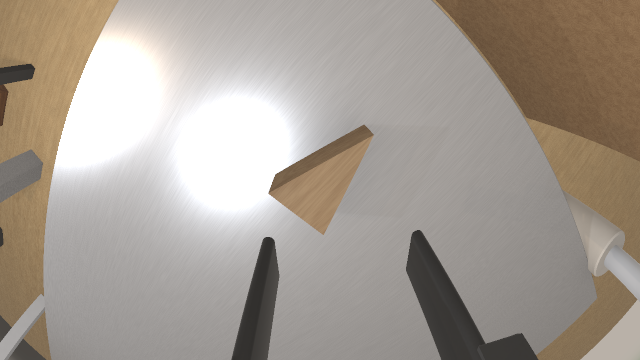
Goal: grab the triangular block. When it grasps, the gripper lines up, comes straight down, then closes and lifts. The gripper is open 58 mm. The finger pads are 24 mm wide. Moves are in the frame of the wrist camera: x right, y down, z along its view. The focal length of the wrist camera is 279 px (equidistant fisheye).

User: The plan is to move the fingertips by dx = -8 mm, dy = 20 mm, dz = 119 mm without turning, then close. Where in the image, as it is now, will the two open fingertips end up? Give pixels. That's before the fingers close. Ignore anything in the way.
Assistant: (289, 242) and (356, 240)

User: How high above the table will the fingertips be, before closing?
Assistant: 12 mm

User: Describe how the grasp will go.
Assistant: The fingers miss it, and close on air.

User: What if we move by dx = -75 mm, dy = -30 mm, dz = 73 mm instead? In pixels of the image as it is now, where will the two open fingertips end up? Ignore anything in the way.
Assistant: (193, 185) and (269, 183)

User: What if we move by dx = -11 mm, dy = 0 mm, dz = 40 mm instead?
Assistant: (269, 238) and (369, 235)

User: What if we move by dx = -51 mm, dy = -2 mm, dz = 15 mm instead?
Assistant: (187, 240) and (295, 241)

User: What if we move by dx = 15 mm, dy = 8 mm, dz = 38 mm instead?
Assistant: (313, 253) and (411, 247)

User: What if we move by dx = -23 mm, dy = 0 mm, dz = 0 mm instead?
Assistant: (227, 255) and (357, 253)

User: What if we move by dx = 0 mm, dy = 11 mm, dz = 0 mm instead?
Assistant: (278, 281) and (406, 274)

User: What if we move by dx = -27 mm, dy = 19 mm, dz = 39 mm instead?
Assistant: (243, 268) and (340, 267)

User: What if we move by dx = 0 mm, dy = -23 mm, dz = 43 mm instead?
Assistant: (288, 199) and (386, 195)
